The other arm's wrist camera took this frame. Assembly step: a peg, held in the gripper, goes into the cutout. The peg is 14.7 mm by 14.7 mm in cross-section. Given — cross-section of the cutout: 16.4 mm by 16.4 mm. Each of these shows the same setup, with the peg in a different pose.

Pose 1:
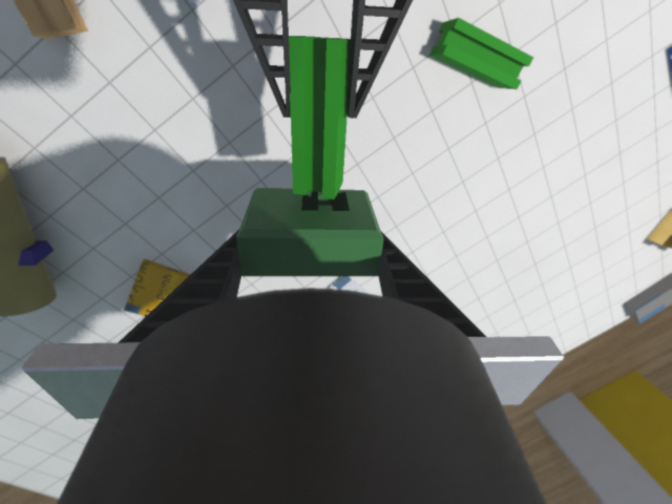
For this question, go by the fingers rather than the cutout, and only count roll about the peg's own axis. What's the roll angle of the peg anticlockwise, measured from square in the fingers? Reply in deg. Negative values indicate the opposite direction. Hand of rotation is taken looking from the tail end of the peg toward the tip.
-20
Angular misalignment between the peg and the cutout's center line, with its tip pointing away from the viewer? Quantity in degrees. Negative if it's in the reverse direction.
0
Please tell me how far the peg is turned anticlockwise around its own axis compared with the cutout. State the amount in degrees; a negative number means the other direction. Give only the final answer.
-16
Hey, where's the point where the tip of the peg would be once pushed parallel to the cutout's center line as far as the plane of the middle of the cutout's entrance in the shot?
(318, 196)
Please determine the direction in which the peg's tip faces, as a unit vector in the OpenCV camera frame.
[-0.05, 0.82, 0.57]

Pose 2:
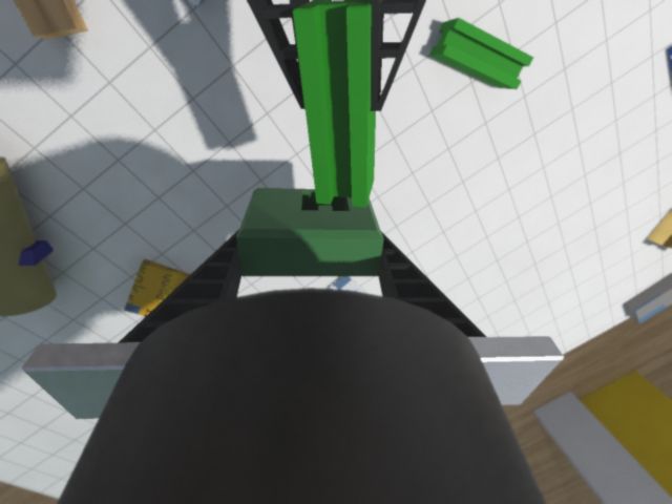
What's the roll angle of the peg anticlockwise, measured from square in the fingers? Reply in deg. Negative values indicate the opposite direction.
0
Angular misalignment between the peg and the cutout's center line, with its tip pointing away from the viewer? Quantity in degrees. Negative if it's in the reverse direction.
9
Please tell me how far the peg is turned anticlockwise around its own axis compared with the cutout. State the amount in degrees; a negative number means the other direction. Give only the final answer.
-17
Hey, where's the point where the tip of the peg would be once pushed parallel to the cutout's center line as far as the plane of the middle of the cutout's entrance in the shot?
(344, 220)
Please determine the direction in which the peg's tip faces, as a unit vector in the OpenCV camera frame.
[0.06, 0.72, 0.69]

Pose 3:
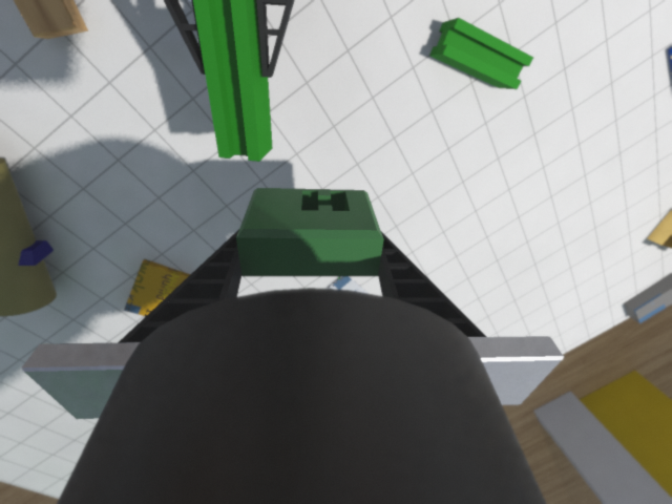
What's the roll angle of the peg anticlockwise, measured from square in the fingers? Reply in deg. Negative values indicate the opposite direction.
-11
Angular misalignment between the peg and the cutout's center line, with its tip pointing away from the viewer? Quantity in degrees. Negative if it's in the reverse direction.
0
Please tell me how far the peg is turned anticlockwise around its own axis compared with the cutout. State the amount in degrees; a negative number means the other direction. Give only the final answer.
-11
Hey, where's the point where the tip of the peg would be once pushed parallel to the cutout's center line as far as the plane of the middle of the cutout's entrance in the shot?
(250, 184)
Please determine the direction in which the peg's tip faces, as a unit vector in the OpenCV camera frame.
[-0.05, 0.82, 0.57]

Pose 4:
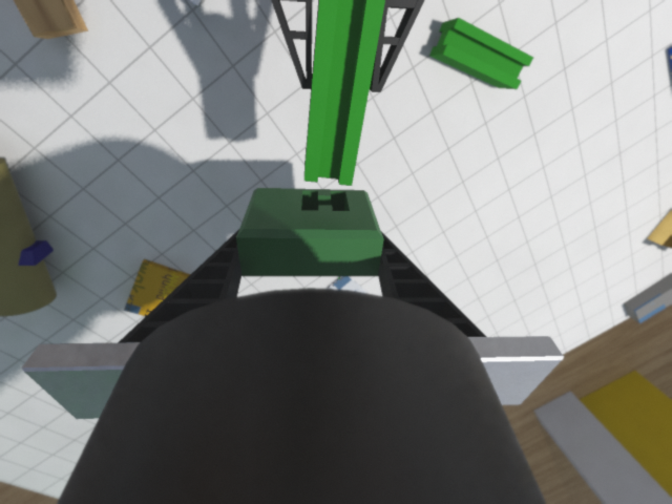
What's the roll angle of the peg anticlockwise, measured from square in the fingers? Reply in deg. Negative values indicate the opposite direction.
0
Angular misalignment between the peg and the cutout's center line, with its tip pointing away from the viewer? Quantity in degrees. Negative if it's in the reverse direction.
0
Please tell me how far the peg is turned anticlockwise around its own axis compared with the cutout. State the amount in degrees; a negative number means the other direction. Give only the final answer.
0
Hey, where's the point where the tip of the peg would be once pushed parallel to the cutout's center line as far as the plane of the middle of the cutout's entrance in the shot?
(325, 207)
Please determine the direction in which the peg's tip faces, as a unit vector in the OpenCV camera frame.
[-0.14, 0.81, 0.56]

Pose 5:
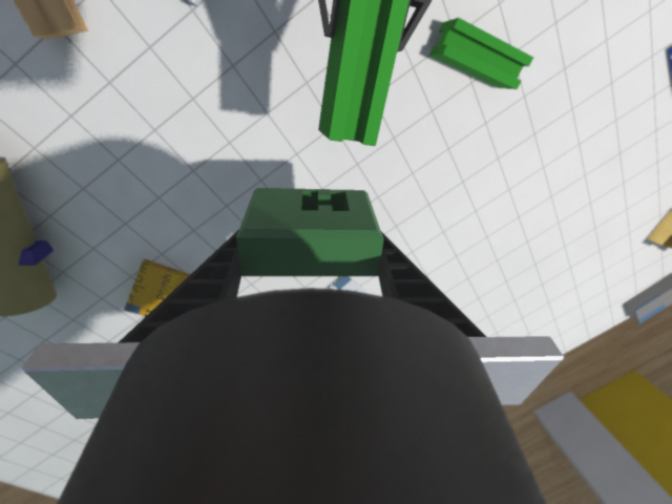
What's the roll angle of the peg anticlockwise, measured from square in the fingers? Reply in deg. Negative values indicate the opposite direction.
11
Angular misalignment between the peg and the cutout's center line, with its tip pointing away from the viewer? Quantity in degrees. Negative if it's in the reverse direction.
-6
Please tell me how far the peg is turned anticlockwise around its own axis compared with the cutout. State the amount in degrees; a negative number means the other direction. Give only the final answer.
11
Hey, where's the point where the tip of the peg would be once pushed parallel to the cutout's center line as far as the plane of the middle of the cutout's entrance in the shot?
(341, 203)
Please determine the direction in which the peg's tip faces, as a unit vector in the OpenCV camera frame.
[-0.17, 0.86, 0.47]

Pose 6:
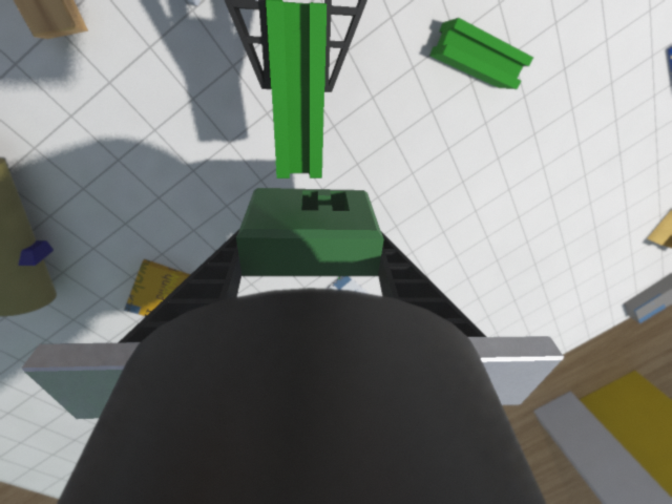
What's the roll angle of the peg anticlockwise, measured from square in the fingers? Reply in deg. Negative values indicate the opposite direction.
4
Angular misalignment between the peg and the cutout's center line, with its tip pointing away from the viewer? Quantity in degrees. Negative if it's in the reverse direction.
0
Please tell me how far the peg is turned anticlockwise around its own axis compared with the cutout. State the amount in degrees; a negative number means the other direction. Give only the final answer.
4
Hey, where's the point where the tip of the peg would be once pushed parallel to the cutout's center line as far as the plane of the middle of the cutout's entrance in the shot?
(299, 197)
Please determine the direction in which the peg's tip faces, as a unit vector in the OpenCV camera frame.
[-0.05, 0.82, 0.57]

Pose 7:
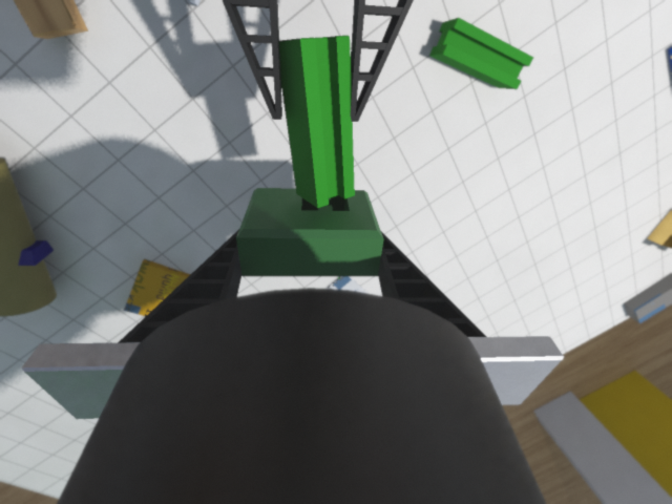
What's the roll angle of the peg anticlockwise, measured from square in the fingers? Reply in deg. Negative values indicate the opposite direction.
28
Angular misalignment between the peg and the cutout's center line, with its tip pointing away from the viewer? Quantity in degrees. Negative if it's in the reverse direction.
-1
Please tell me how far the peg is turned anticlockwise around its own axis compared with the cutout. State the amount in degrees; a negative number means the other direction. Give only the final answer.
30
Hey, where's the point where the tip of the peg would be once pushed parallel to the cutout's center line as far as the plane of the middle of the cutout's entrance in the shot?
(324, 203)
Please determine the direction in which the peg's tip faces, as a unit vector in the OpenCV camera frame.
[0.06, 0.83, 0.55]

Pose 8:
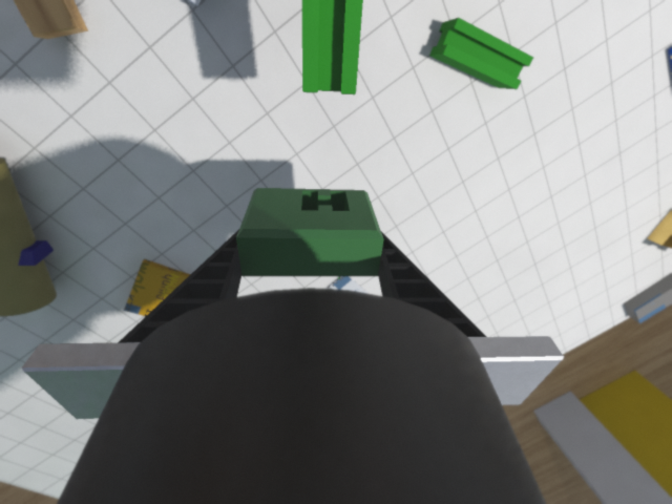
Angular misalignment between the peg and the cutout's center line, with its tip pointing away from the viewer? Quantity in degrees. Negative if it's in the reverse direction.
0
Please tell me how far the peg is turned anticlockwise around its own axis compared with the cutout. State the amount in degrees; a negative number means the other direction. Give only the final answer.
0
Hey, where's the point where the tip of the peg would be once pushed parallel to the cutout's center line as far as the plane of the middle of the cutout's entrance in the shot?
(324, 200)
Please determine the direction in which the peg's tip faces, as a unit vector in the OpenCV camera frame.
[-0.05, 0.82, 0.57]
